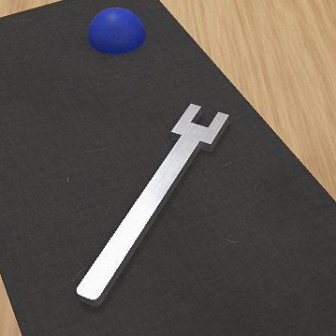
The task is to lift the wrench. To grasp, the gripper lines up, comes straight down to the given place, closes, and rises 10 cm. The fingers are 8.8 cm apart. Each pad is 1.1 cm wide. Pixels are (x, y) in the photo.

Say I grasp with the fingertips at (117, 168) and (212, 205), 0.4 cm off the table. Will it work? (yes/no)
yes
